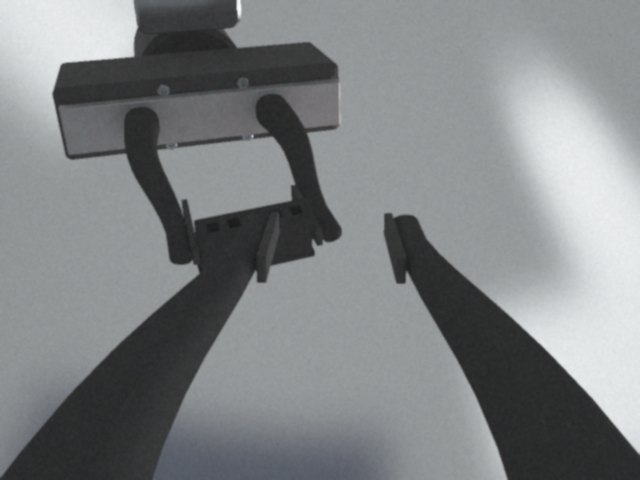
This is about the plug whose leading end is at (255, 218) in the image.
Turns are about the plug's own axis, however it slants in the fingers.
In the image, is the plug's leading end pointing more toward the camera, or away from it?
toward

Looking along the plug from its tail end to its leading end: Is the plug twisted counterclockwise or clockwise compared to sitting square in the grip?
clockwise

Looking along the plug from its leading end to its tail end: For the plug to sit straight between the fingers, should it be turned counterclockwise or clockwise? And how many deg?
clockwise, 4°

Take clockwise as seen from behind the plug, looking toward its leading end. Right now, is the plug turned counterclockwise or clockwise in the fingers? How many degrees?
clockwise, 4°
